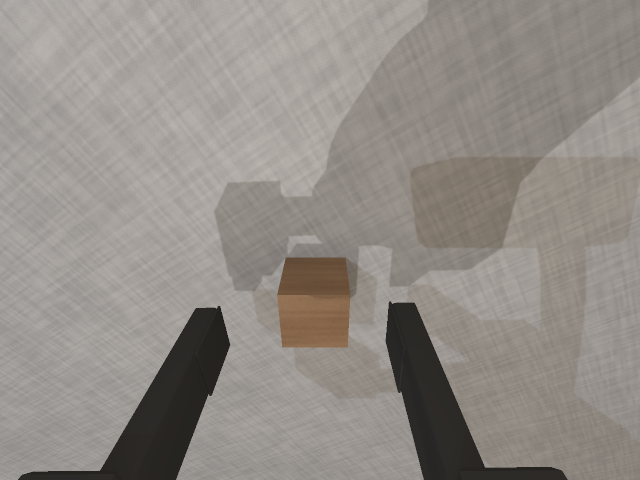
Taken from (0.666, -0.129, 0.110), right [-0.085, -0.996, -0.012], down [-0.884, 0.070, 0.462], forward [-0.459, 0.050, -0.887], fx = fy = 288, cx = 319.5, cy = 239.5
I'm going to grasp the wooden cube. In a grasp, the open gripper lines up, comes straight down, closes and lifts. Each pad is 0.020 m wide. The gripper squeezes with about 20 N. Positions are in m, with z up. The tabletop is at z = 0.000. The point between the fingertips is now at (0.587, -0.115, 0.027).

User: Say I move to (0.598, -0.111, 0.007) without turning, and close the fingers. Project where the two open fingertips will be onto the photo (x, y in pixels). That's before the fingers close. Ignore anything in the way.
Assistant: (222, 275) and (368, 270)

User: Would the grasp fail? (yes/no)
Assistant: no

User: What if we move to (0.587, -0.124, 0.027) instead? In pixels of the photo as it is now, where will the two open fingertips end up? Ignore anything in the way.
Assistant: (246, 324) and (409, 320)

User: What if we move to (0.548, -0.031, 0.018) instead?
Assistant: (81, 382) and (206, 380)

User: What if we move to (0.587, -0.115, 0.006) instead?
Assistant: (239, 292) and (377, 288)

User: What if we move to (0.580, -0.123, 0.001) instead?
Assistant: (261, 297) and (393, 294)

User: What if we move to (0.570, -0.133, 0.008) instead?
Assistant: (282, 322) and (416, 318)

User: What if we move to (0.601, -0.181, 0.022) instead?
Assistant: (395, 278) and (567, 273)
